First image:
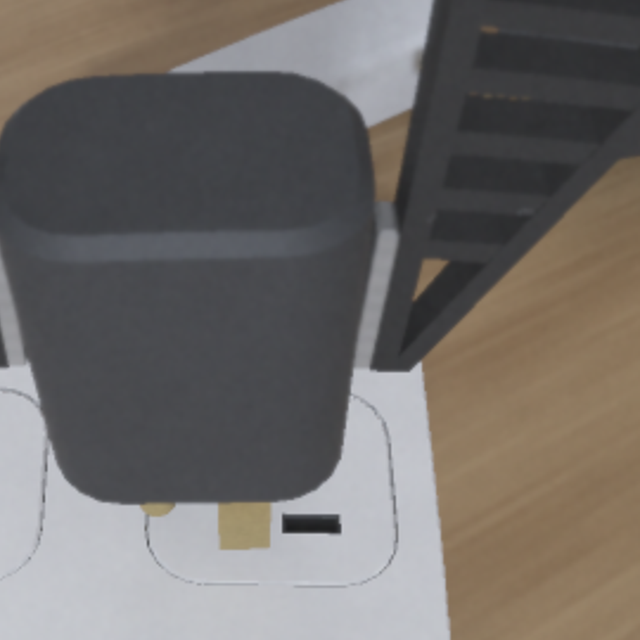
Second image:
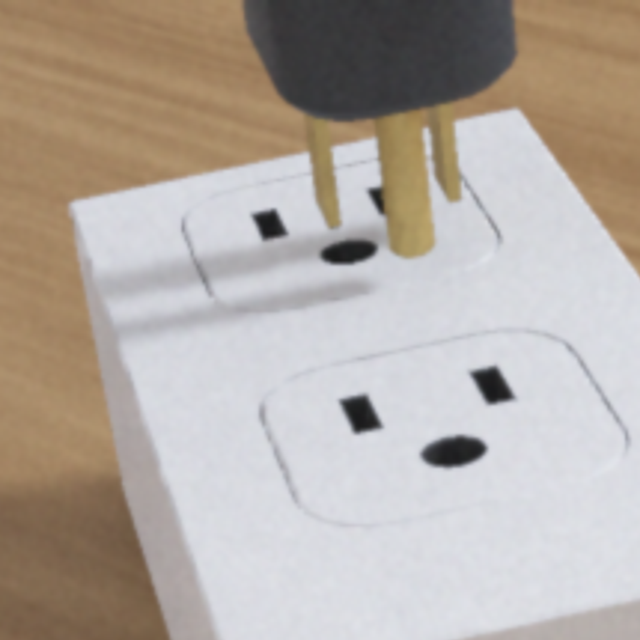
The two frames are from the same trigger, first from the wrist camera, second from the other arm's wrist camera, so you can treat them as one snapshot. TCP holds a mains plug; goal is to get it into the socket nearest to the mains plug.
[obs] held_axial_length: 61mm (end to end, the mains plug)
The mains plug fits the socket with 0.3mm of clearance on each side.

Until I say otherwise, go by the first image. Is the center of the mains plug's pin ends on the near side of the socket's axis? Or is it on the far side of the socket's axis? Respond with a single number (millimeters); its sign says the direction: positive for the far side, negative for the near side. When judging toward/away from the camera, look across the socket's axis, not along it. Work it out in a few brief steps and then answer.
The first image: leading end at (203, 502), socket at (271, 481)
The second image: leading end at (399, 225), socket at (337, 230)
Let g be the gap along the axis, d the offset away from the first image's camera, and s the offset to the right in the first image
s ≈ -8.6 mm
In the first image it looks -3.8 mm out along the axis: 0.52 g + 0.86 d + 0.05 s = -3.8
In the second image it looks -0.4 mm out along the axis: 0.92 g - 0.02 d + 0.4 s = -0.4
Solving: g = 3.2 mm, d = -5.8 mm
=> -5.8

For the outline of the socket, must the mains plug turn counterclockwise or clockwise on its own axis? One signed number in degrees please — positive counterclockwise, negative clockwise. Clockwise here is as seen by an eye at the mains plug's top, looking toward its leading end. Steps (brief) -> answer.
Across its leading end, its midline runs from (139, 503) to (267, 501)
Matched to the socket, that would run from (139, 503) to (267, 501)
So it's rolled about 0°
=> 0

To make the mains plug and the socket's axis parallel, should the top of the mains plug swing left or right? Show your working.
Leading end at (203, 502)
50 mm back along its center line: (186, 234)
If it were straight, that would be at (211, 233)
The difference has a component of 24.8 px left
At about 10.94 px/mm, that's 24.8 / 10.94 = 2.3 mm
Its top leans asin(2.3 / 50) = 3° that way, so its leading end points right
=> Right

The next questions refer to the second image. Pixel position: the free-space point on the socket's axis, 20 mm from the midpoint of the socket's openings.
(311, 47)

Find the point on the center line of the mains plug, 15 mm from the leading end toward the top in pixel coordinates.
(383, 87)

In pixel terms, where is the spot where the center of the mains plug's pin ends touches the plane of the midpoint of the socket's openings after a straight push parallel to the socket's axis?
(403, 253)

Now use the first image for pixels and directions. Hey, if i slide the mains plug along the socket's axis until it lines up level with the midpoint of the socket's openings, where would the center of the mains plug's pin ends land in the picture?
(203, 514)

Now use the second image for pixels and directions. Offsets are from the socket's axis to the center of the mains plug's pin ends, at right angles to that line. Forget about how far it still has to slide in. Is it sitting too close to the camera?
Yes

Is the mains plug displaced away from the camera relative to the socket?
No
